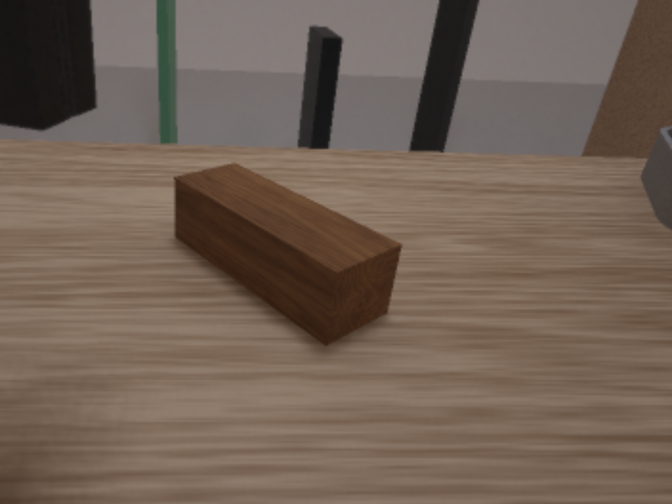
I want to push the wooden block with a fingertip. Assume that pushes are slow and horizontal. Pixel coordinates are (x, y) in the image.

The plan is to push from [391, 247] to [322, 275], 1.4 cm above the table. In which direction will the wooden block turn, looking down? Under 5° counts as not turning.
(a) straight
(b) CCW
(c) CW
c
